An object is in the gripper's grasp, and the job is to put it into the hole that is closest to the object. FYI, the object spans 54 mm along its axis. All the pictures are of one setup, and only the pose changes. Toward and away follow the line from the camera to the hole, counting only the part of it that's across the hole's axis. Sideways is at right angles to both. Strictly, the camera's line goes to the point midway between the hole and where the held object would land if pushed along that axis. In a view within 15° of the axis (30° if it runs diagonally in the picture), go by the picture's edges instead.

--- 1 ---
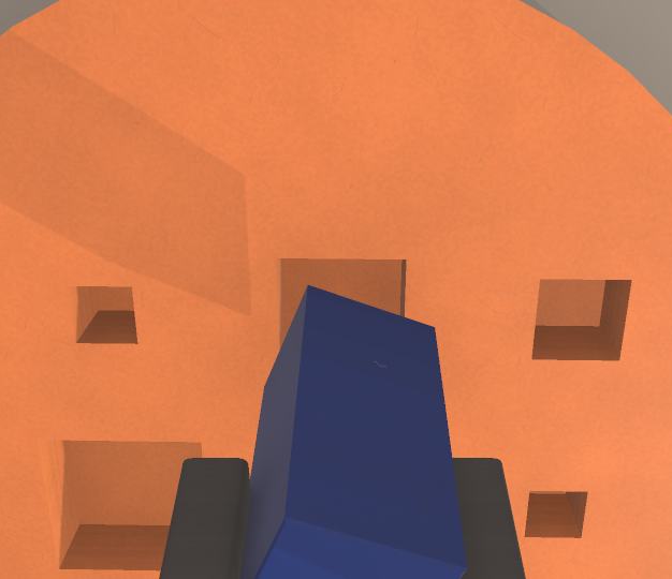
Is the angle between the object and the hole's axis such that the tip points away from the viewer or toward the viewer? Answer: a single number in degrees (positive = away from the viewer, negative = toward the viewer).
-8
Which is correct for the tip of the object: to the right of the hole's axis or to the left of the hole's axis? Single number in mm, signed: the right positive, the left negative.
1.6
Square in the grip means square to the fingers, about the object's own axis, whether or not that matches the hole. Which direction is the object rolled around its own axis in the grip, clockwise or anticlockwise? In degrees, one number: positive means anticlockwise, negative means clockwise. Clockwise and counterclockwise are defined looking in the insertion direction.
-21
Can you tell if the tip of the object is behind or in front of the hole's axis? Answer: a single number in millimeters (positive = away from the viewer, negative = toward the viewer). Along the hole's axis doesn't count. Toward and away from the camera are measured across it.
2.1
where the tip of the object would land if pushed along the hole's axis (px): (348, 327)
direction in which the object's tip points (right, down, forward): [0.02, -0.53, 0.85]

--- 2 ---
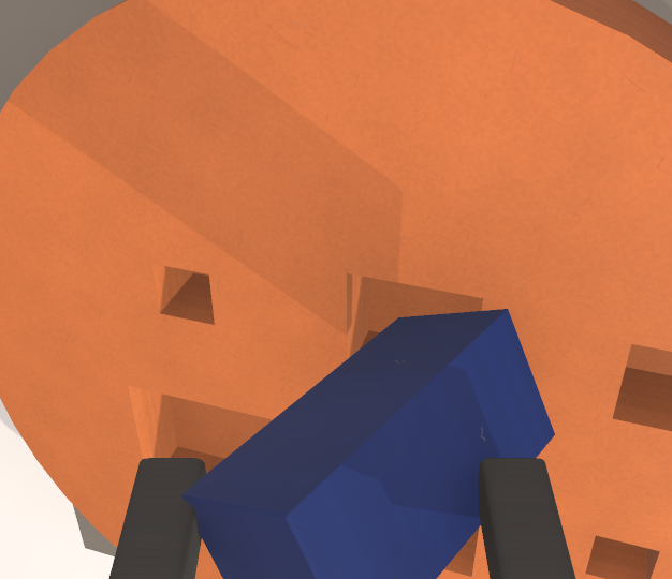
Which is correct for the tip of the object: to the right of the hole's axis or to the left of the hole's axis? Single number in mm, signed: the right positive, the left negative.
13.0
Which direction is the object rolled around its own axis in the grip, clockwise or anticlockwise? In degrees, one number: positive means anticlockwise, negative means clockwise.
29
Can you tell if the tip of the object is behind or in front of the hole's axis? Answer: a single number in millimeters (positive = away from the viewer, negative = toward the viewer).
-3.2
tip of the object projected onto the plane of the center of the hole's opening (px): (481, 351)
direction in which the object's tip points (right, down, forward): [0.62, -0.45, 0.64]

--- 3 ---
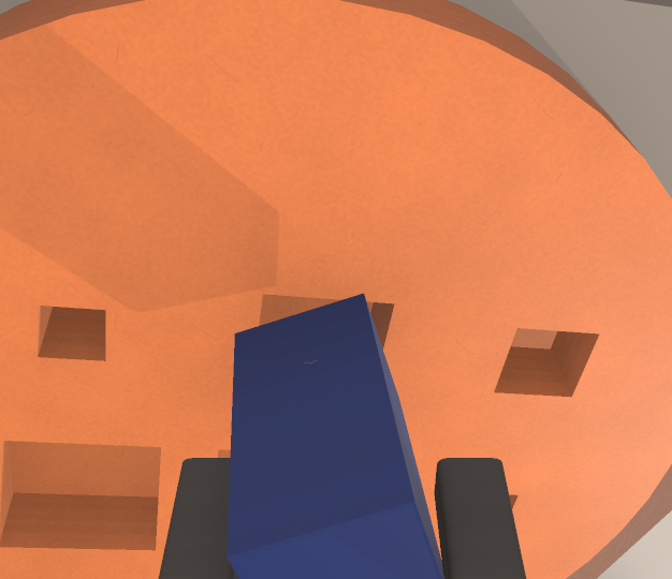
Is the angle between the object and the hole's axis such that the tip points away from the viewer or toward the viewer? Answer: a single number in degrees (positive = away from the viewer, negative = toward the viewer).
8
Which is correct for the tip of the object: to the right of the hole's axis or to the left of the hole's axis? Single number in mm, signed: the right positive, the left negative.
-0.4
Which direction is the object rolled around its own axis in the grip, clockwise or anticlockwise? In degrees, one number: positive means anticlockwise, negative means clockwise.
17
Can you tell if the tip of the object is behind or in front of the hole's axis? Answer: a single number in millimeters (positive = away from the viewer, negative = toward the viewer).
-3.2
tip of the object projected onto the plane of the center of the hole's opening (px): (316, 337)
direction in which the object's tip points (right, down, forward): [-0.09, -0.47, 0.88]

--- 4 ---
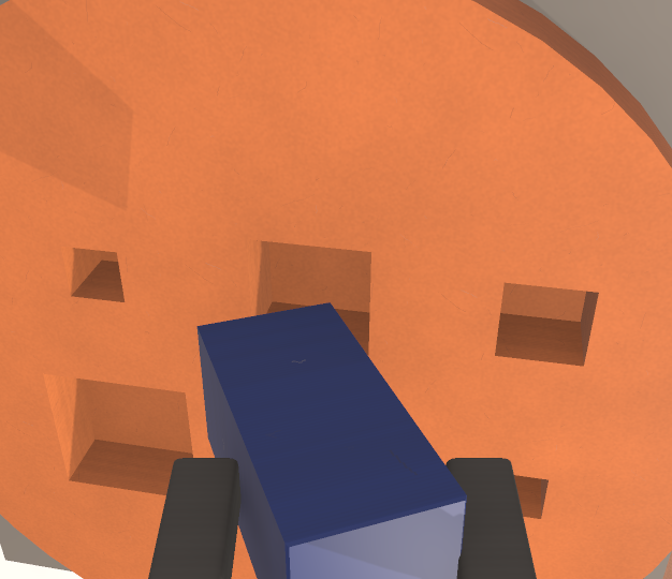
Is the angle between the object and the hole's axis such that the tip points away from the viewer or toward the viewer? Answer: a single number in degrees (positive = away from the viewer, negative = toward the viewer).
16
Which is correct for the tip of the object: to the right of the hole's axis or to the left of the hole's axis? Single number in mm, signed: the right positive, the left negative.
-2.1
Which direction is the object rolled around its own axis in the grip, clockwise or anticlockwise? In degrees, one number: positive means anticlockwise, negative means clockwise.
0
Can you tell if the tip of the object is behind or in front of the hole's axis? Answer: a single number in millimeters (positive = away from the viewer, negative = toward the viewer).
3.0
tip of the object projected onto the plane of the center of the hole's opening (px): (295, 305)
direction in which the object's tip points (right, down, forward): [-0.34, -0.45, 0.83]

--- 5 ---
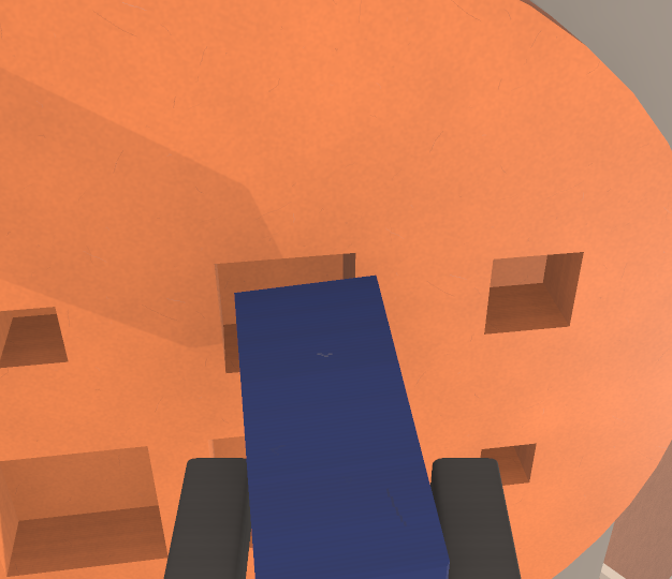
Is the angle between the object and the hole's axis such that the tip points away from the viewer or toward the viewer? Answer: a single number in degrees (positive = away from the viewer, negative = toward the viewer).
-9
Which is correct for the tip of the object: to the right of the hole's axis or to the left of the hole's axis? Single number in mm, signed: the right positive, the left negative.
3.4
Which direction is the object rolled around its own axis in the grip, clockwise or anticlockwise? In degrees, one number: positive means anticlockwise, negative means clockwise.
2
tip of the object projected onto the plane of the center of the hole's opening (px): (306, 313)
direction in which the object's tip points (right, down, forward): [-0.14, -0.68, 0.72]

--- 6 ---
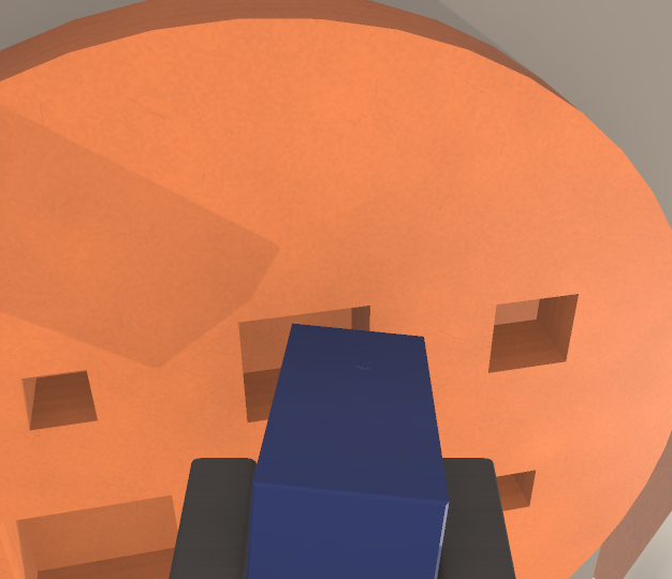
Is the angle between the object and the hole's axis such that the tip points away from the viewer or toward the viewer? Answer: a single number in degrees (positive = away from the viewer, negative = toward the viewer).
18
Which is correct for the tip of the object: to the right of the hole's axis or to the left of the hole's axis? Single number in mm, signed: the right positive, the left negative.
6.8
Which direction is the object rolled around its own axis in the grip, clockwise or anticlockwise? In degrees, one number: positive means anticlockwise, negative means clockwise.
-5
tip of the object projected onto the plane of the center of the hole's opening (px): (341, 360)
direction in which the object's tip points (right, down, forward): [0.03, -0.33, 0.94]

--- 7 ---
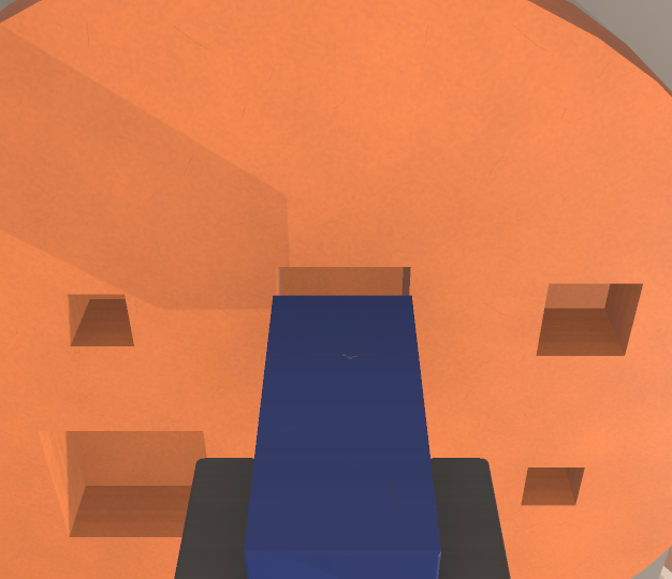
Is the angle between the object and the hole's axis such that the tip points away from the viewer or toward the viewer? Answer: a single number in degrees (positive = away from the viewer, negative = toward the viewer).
0
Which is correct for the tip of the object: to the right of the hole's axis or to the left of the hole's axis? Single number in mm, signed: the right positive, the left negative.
0.0
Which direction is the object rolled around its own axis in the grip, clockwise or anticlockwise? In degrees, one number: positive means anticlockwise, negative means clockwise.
0
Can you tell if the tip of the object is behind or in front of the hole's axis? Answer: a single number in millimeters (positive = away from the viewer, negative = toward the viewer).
0.0
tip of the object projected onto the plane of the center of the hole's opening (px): (342, 321)
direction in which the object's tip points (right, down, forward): [0.00, -0.58, 0.81]

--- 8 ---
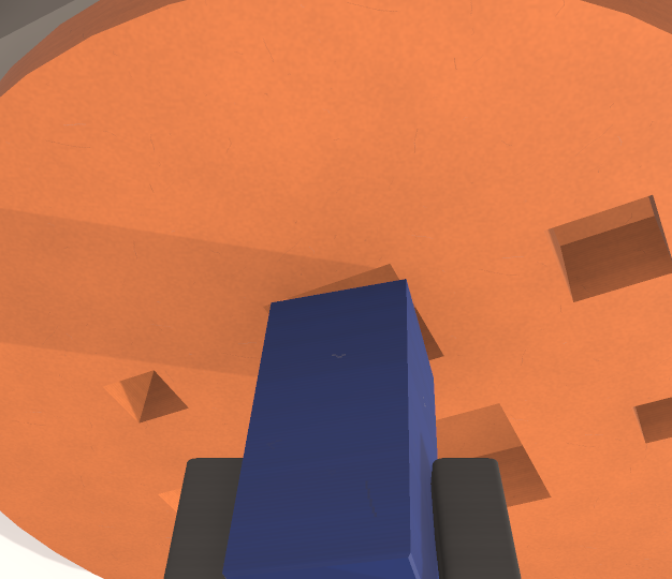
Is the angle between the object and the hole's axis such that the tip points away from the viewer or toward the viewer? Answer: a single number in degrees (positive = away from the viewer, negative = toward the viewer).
3
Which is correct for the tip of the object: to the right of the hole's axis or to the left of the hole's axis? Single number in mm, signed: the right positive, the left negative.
0.0
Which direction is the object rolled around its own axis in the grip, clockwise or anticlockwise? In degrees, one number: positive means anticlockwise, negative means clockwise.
15
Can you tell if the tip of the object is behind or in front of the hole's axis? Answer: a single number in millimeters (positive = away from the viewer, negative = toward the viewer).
0.0
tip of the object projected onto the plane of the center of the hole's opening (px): (355, 331)
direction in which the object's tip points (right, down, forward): [0.05, -0.63, 0.78]
